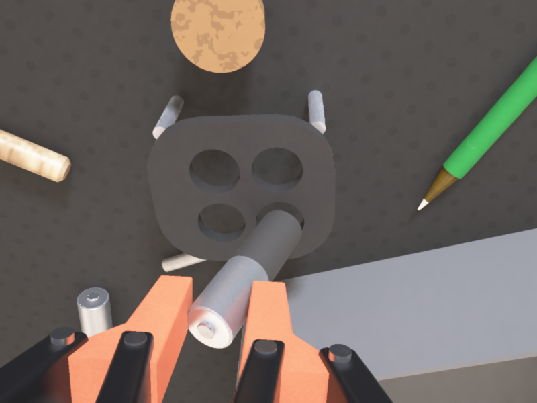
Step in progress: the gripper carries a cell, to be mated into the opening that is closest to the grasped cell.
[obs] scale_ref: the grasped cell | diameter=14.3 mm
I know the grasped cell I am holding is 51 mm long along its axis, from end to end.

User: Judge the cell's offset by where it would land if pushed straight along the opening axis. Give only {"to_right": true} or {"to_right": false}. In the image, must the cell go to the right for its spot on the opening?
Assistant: {"to_right": false}
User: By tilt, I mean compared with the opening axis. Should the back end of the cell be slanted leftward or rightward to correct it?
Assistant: It should be slanted rightward.
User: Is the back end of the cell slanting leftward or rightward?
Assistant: It slants leftward.
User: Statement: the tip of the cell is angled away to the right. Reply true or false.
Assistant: true
